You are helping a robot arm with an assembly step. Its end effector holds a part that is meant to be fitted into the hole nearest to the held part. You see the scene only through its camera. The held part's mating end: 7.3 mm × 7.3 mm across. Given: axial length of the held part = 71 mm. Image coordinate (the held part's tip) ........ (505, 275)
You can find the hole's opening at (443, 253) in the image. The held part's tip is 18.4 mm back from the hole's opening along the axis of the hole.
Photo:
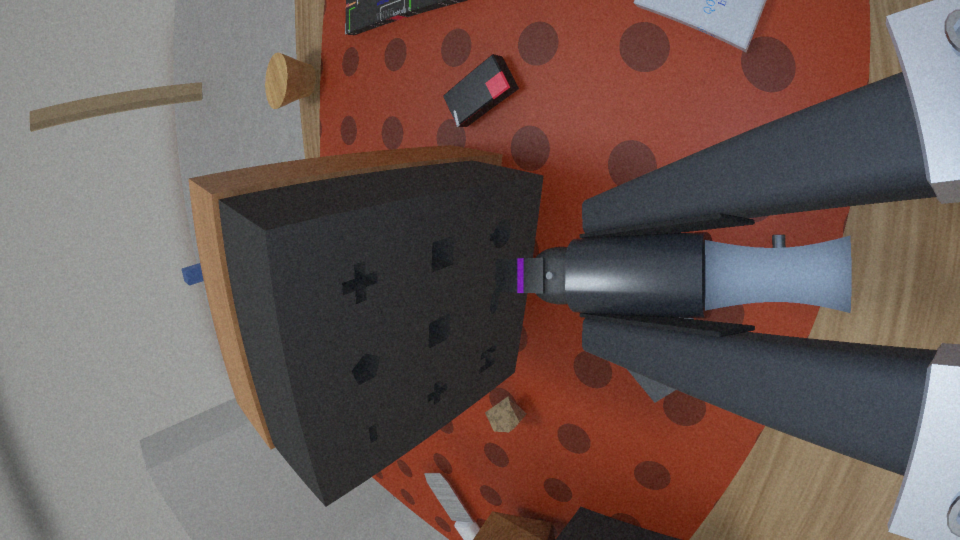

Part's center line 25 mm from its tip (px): (603, 275)
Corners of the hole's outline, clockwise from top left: (432, 242), (454, 235), (453, 264), (431, 272)
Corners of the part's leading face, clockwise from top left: (494, 259), (514, 260), (514, 290), (494, 291)
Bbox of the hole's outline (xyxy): [431, 235, 454, 272]
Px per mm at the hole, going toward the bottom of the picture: 3.9
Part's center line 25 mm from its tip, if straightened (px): (603, 314)
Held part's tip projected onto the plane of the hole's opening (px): (446, 252)
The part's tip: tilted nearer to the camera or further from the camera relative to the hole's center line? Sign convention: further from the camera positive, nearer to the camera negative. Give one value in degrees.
+12
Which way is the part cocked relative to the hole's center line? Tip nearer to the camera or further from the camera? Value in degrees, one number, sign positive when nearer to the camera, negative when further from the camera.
-12
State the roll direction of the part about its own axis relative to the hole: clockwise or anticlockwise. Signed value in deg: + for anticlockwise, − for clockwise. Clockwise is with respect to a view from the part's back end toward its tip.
-16
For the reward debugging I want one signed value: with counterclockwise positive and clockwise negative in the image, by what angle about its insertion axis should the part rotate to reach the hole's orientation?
16°
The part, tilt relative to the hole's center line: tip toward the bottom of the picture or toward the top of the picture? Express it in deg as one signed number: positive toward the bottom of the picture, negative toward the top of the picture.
+16
